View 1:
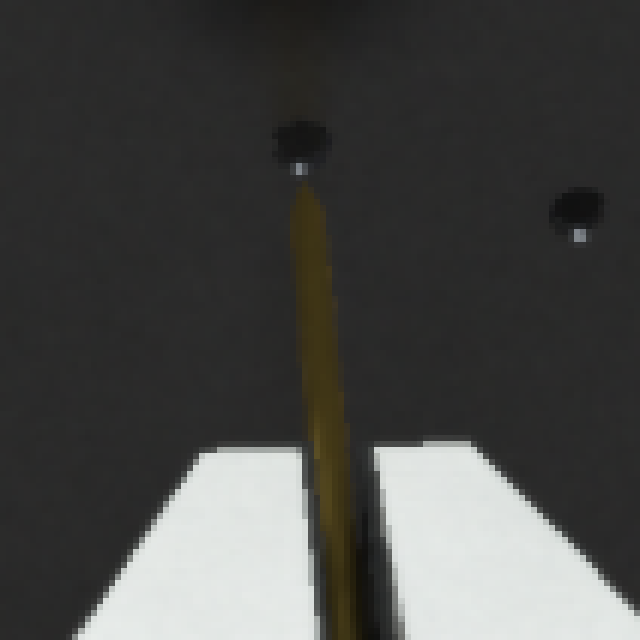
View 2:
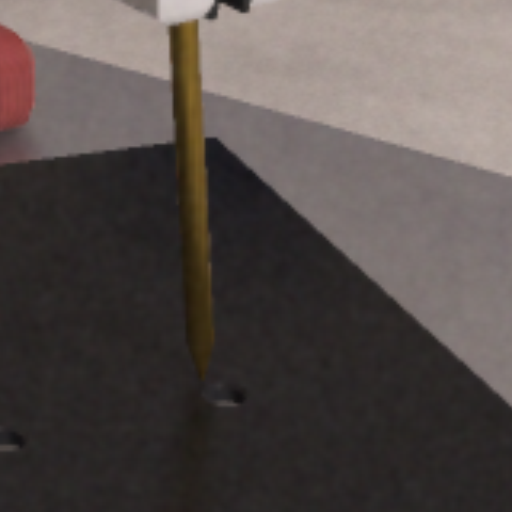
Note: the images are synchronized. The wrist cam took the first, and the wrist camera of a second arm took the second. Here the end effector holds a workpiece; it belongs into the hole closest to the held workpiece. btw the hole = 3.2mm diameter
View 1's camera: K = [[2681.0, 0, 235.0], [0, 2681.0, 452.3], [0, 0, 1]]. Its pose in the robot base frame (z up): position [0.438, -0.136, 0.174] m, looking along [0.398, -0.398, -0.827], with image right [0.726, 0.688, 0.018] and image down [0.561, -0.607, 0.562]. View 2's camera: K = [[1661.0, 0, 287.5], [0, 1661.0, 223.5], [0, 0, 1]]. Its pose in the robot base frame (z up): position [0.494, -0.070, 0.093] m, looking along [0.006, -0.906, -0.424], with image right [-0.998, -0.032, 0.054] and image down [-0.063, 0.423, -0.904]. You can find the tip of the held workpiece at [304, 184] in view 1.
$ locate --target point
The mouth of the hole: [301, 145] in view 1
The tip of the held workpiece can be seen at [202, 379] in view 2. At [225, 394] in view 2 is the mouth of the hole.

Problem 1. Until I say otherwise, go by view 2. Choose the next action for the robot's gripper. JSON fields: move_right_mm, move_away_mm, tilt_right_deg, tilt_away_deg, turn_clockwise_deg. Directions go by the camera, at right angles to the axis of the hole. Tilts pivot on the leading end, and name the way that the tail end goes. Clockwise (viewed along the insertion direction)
{"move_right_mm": 2.0, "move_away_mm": -1.9, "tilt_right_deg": 5, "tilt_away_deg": -4, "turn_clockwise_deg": 0}
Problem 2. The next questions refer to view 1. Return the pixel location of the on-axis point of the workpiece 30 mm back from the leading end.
[331, 490]
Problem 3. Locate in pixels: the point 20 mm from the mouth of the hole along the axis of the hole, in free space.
[314, 306]
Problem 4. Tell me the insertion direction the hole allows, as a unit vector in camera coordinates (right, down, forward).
[-0.02, -0.56, 0.83]
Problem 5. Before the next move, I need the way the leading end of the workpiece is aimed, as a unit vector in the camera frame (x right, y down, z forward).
[-0.03, -0.65, 0.76]
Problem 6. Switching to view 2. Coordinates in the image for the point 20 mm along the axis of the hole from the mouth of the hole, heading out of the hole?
[234, 175]
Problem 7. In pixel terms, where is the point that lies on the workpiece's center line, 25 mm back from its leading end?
[187, 95]
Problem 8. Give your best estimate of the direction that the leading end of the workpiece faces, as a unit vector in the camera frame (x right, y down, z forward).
[0.03, 0.93, 0.36]
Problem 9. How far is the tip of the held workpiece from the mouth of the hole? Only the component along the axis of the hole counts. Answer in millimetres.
0.2 mm
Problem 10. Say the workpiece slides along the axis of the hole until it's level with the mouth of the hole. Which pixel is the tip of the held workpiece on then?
[202, 381]
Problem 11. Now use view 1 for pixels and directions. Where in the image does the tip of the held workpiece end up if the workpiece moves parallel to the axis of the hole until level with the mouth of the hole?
[304, 183]
